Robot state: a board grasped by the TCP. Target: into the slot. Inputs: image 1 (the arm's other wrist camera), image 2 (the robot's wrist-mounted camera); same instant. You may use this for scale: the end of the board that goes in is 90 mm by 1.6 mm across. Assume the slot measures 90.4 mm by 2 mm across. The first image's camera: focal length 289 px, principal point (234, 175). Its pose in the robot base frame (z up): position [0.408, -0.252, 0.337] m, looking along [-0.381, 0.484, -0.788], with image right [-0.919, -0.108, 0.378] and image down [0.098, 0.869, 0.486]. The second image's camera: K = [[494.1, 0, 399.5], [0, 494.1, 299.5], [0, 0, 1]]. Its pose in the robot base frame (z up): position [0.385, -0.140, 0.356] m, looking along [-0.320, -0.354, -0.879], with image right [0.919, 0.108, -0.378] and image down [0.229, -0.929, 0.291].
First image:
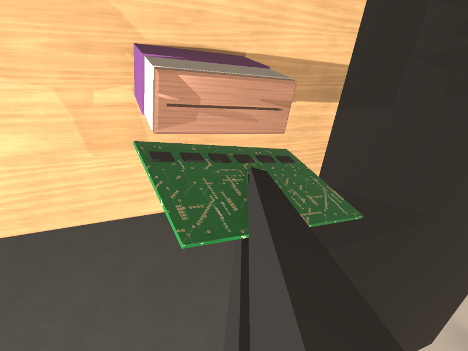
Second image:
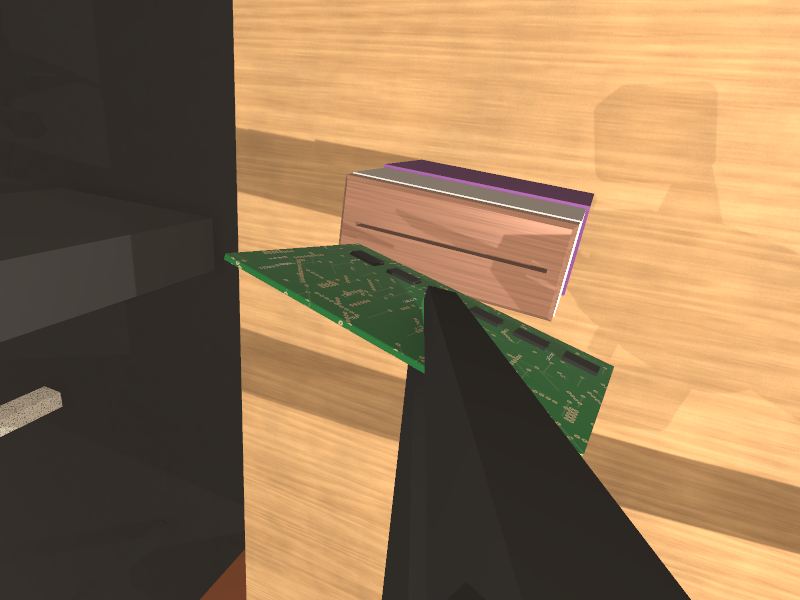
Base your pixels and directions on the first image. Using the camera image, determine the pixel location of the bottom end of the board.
(222, 146)
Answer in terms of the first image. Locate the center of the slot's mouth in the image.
(229, 107)
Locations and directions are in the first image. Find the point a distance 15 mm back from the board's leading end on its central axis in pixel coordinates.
(236, 162)
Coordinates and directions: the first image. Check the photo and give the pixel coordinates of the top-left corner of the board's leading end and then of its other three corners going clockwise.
(138, 140), (284, 148), (283, 151), (138, 144)
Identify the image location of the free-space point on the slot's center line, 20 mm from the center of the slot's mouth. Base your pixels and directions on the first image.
(240, 116)
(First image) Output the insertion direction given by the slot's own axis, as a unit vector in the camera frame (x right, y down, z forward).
[-0.38, -0.49, 0.79]
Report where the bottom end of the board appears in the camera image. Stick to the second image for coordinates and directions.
(471, 300)
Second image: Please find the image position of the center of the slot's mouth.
(445, 245)
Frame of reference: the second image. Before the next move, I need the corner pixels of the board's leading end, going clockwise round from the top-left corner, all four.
(364, 245), (606, 362), (604, 367), (362, 250)
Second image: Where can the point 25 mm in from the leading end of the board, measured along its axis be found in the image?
(440, 313)
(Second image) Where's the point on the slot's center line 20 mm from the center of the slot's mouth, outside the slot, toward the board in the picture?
(430, 255)
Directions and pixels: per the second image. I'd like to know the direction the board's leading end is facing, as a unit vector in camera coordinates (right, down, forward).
[0.47, -0.14, 0.87]
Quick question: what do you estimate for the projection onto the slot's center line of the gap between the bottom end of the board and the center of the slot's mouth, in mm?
63.8
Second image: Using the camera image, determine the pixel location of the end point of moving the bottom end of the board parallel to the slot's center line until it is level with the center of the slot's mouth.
(509, 256)
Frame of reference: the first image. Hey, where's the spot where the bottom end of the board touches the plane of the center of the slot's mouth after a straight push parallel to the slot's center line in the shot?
(190, 108)
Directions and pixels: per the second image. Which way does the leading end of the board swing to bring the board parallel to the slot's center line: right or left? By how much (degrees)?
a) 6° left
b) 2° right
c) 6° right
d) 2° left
a
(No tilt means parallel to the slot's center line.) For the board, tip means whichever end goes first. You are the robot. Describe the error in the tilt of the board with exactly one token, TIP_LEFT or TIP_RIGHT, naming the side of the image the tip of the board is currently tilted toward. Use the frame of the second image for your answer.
TIP_RIGHT
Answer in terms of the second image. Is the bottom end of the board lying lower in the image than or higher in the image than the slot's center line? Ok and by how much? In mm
2.5 mm lower
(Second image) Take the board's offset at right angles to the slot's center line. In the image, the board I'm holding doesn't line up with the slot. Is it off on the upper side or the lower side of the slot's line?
lower
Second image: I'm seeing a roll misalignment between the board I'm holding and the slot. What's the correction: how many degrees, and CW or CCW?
8° CCW
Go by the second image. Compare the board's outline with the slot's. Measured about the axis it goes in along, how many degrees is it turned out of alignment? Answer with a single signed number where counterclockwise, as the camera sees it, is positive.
-8 degrees
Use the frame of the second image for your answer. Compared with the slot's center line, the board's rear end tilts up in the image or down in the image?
up
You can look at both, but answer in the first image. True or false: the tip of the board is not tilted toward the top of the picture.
False
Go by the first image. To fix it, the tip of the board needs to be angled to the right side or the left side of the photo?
It needs to be angled to the right side.
